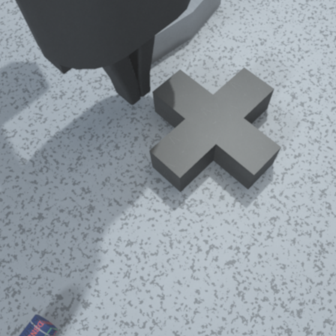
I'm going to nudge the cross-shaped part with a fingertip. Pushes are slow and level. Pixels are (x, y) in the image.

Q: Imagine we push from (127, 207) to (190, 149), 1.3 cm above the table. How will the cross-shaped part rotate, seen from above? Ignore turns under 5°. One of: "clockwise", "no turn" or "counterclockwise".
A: no turn
